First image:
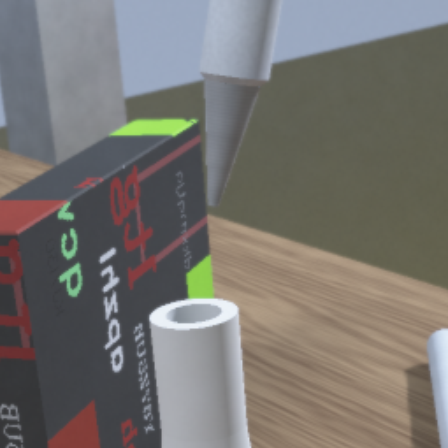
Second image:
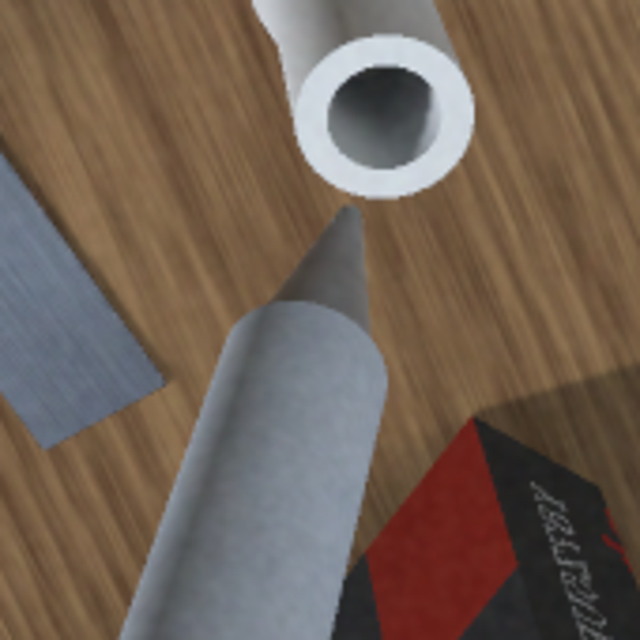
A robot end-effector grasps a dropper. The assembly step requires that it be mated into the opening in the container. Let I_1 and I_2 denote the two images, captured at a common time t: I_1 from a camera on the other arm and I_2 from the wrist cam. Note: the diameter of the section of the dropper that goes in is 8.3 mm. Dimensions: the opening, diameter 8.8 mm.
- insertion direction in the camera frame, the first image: [0.14, 0.90, 0.42]
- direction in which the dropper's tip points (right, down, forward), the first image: [-0.11, 0.94, 0.33]
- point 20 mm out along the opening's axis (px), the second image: [421, 238]
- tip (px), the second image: [350, 214]

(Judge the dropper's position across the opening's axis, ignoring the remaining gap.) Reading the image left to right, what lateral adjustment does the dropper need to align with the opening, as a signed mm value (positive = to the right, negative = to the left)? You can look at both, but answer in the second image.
+4 mm

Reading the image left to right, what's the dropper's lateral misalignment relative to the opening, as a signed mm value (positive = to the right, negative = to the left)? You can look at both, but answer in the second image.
-4 mm

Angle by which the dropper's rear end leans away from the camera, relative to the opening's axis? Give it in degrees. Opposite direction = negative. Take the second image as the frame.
1
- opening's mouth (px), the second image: [384, 117]
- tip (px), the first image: [213, 205]
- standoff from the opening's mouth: 17 mm
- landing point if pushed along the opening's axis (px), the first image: [221, 309]
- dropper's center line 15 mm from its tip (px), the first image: [229, 103]
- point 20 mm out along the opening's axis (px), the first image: [182, 187]

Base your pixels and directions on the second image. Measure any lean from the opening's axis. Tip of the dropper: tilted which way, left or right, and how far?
15° to the right
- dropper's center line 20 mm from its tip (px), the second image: [301, 381]
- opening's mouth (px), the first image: [193, 313]
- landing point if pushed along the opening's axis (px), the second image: [326, 117]
